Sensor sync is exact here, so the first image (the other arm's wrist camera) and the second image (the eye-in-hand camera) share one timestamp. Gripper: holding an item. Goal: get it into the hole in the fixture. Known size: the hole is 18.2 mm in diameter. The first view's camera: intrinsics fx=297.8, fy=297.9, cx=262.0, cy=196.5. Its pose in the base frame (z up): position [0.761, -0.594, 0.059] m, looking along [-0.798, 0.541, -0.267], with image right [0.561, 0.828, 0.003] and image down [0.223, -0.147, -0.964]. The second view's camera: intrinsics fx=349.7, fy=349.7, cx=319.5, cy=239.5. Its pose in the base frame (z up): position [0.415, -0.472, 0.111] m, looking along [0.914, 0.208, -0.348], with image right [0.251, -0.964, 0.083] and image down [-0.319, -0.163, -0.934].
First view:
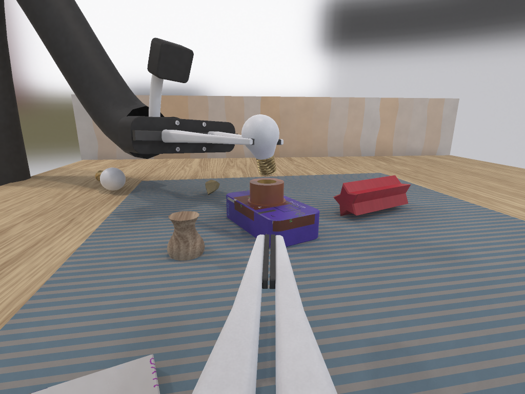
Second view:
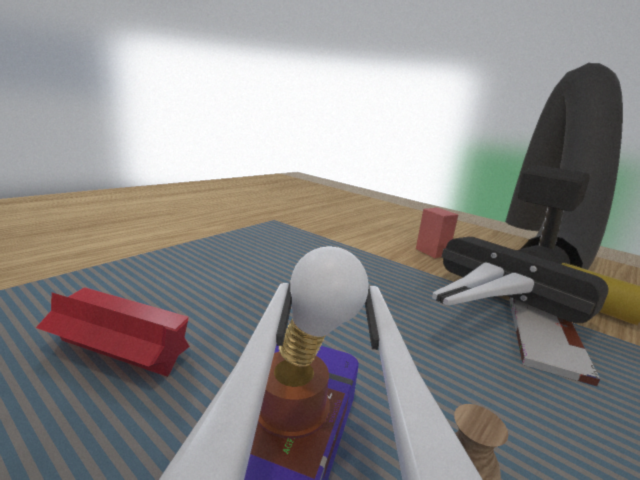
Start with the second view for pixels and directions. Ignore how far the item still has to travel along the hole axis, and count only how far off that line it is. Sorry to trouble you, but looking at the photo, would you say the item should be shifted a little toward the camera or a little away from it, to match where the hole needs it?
toward

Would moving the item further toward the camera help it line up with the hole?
Yes

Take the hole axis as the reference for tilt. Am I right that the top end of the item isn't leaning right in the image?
No

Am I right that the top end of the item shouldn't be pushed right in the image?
Yes

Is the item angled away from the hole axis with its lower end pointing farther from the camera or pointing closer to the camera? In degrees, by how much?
closer, 2°

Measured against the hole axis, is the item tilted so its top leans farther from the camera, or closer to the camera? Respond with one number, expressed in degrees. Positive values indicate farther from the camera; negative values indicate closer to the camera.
2

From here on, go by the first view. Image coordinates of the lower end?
(267, 172)

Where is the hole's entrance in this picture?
(266, 181)

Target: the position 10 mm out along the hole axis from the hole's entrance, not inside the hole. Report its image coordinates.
(266, 170)

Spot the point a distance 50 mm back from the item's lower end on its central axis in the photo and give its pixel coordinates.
(257, 119)

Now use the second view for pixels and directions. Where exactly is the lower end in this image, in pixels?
(295, 353)

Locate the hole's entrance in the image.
(294, 372)

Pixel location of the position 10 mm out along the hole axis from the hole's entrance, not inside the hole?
(295, 353)

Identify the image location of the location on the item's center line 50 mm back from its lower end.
(342, 258)

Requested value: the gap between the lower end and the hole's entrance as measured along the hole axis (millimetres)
9.1 mm

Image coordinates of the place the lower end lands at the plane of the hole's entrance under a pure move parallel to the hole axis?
(294, 370)

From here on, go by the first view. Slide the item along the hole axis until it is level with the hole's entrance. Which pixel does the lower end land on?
(267, 181)

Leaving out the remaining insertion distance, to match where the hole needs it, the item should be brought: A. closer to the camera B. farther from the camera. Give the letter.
B

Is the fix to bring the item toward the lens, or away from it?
Away from the lens, 0.9 mm.

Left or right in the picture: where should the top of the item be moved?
Right

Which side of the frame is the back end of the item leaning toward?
Left
